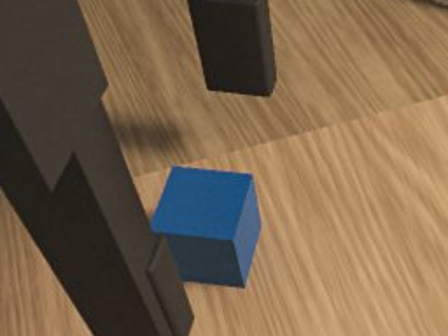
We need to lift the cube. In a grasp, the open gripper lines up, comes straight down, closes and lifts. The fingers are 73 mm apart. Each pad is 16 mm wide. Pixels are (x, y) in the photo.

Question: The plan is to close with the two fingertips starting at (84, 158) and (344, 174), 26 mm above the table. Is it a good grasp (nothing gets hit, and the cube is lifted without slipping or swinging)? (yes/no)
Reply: no
